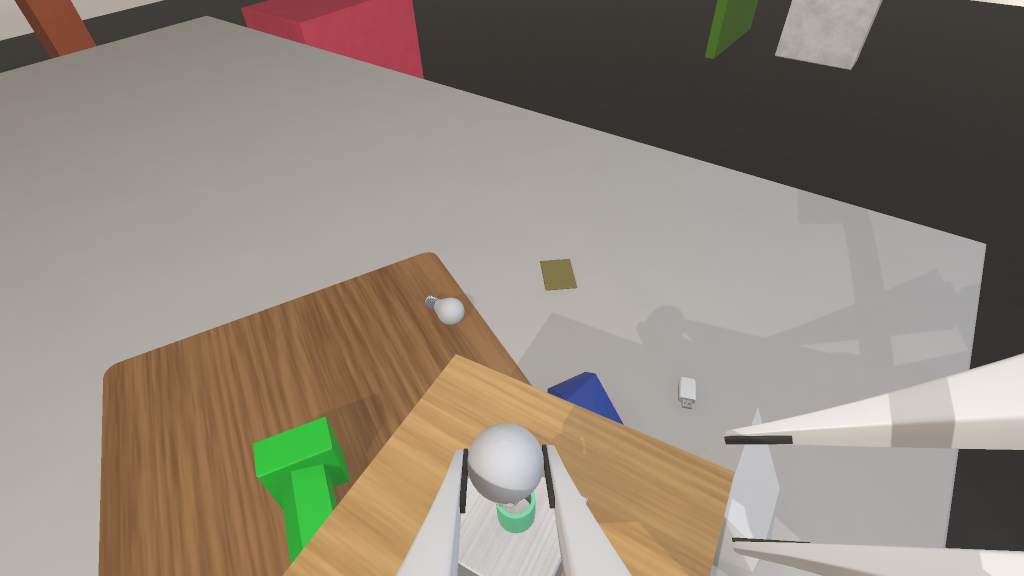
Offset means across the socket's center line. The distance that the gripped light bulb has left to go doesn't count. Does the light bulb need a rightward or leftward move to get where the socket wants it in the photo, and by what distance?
Rightward, 3.2 mm
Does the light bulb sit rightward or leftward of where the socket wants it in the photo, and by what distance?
Leftward, 3.2 mm
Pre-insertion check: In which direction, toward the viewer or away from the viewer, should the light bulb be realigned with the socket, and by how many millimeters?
Away from the viewer, 2.3 mm
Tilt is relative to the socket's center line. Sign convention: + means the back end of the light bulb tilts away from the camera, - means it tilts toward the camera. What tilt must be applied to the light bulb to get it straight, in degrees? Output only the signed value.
+4.3
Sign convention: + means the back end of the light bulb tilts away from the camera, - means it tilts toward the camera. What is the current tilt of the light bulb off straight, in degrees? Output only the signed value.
-4.3
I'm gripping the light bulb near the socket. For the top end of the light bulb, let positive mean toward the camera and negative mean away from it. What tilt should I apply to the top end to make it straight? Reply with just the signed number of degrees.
-4.3
